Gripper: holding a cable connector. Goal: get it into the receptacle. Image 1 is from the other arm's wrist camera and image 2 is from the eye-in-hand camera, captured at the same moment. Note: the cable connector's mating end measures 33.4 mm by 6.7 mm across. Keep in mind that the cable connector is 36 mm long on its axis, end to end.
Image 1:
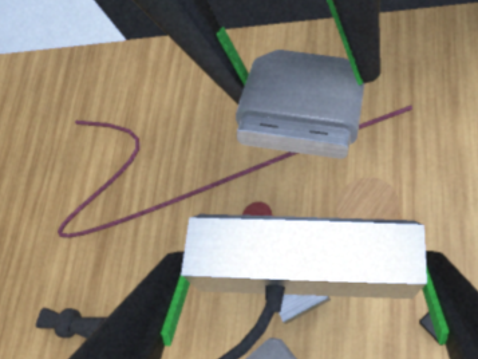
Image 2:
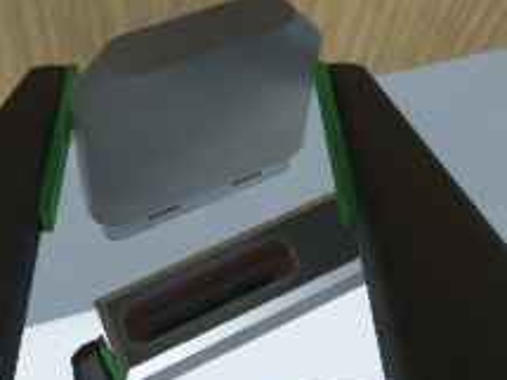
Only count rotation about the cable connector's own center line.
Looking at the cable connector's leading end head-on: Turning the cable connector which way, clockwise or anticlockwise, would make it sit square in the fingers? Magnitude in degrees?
Anticlockwise, 26 deg

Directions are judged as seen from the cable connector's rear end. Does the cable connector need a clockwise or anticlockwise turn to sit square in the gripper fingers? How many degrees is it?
Clockwise, 26 deg

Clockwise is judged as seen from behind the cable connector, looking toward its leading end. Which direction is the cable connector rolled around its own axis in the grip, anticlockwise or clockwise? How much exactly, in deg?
Anticlockwise, 26 deg

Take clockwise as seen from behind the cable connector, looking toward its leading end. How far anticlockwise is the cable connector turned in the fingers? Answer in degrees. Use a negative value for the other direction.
+26

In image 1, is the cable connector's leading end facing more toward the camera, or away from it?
Toward
